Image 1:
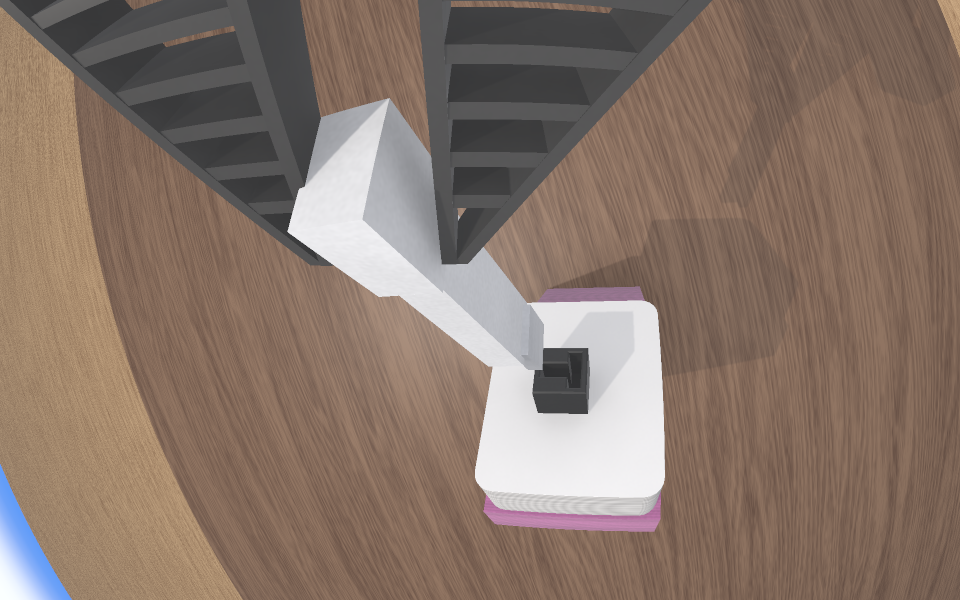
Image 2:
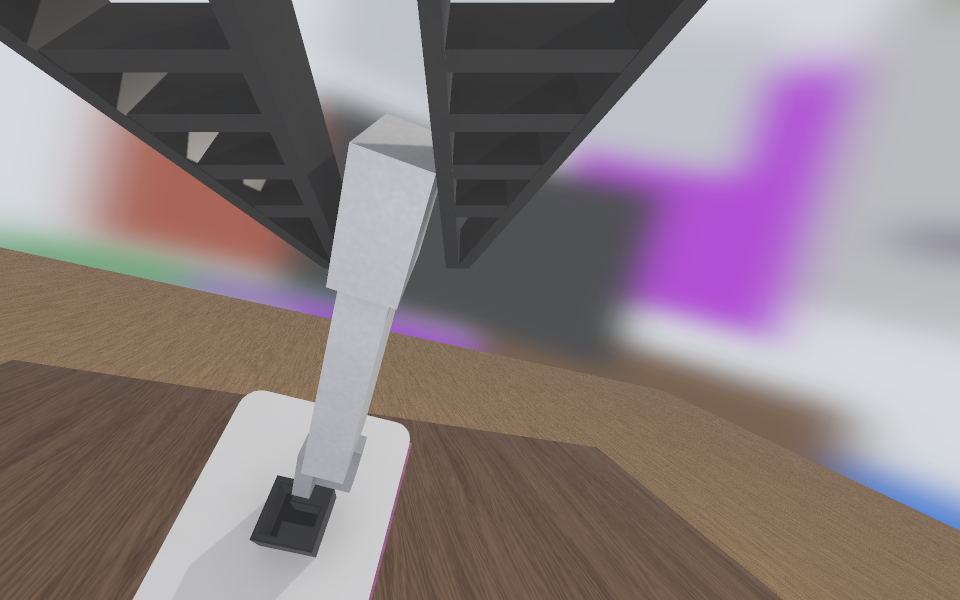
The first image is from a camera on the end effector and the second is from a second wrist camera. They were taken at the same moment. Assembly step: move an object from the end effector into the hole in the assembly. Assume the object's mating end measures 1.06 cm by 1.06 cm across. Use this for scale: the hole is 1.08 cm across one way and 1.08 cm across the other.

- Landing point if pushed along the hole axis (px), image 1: (532, 386)

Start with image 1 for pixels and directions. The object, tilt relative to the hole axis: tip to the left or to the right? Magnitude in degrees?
8.6 deg right
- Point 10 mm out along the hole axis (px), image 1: (557, 348)

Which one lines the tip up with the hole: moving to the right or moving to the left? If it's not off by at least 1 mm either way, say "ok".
Right

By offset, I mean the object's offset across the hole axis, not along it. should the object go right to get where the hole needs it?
yes
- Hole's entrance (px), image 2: (293, 512)
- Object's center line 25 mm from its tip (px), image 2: (345, 402)

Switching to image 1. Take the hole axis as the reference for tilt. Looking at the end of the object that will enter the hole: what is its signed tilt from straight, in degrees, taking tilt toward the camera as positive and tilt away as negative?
-17.1°
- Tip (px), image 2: (327, 478)
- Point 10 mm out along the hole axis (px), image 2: (288, 504)
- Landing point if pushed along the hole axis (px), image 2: (332, 495)
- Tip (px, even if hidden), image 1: (521, 347)

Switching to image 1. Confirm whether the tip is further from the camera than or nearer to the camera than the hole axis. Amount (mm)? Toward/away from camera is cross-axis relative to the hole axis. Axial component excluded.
3.0 mm nearer

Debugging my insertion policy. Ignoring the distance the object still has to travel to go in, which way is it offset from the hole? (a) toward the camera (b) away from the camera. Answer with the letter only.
a
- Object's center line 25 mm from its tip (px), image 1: (487, 313)
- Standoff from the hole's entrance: 18.2 mm
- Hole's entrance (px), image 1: (560, 369)

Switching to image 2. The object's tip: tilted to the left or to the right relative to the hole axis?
Left
